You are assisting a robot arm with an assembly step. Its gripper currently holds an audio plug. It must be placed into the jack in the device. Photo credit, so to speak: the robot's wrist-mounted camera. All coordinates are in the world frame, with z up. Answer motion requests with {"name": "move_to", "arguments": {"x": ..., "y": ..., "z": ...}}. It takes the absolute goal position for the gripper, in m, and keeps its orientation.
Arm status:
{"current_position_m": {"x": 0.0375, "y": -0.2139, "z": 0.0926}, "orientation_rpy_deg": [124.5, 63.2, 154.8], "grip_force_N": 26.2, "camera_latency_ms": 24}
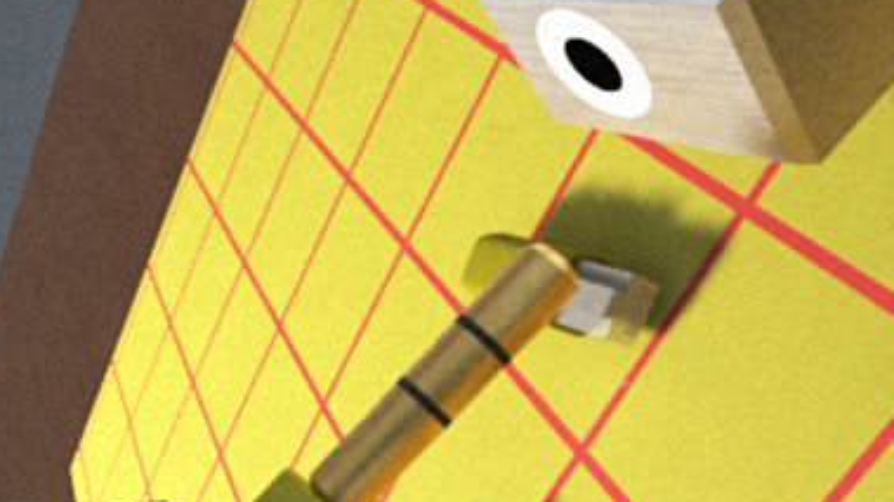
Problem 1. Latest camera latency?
24 ms
